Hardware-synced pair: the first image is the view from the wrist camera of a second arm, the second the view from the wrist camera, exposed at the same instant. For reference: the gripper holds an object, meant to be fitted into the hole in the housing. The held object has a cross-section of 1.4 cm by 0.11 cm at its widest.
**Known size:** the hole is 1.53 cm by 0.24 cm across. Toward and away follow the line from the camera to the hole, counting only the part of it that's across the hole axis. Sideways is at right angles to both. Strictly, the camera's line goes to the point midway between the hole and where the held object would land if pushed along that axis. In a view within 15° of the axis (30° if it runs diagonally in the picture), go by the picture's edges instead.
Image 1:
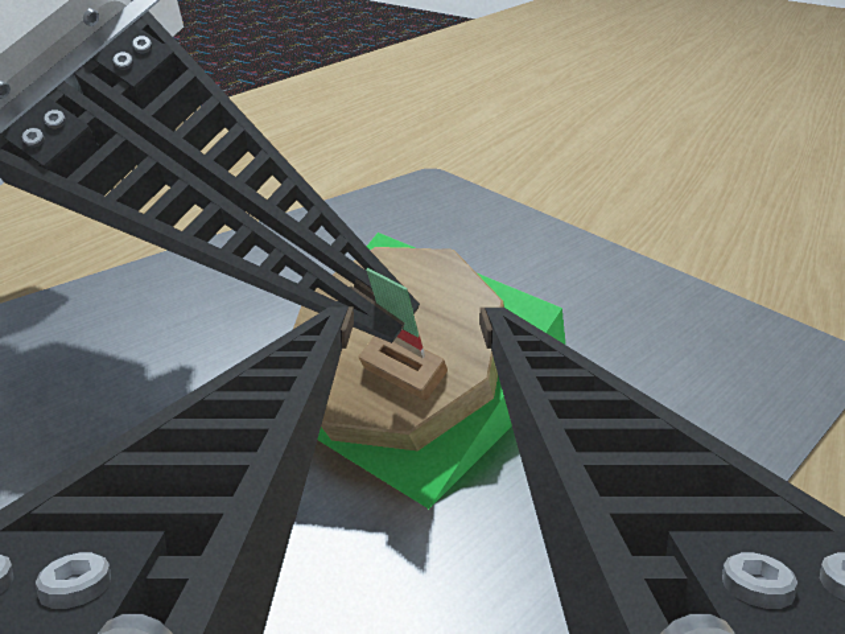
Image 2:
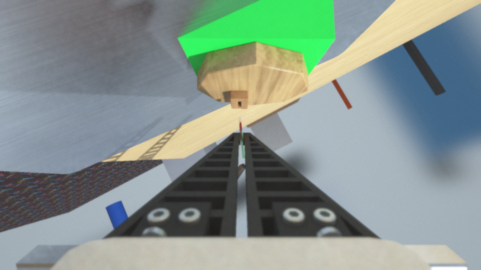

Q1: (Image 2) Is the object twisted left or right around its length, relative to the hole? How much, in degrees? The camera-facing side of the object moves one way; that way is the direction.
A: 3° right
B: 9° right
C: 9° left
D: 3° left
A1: A

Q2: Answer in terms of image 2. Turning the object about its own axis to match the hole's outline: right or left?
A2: Left

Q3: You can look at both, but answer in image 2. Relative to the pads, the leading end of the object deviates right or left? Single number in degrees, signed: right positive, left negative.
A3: -6

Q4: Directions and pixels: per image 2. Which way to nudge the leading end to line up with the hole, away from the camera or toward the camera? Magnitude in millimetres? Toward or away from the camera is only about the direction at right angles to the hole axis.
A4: 5.0 mm toward

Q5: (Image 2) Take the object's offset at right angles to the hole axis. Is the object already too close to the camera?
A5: No

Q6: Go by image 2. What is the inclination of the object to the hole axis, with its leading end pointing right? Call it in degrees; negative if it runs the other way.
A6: -6

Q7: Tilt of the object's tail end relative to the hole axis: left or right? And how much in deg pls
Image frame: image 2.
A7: 6° right

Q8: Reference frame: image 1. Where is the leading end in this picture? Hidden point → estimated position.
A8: (406, 347)

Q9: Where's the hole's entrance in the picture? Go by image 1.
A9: (400, 357)

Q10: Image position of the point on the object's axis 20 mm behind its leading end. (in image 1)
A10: (393, 303)

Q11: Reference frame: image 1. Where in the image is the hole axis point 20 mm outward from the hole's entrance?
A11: (383, 322)

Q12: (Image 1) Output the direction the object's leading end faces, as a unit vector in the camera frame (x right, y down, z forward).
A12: [0.16, 0.63, 0.76]

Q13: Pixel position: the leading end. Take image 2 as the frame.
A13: (239, 118)

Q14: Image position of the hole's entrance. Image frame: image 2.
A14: (239, 104)

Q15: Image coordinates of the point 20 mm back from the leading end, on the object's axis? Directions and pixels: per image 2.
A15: (242, 144)

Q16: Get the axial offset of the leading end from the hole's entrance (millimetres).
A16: 9.7

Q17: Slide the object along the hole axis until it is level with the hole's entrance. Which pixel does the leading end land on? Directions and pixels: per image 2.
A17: (239, 106)

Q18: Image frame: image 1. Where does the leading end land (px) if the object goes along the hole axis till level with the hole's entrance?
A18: (413, 363)

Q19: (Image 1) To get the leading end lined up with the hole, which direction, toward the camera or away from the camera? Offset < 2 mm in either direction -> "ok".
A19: Away

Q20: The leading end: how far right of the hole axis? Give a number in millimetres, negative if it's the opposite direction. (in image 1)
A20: 3.0
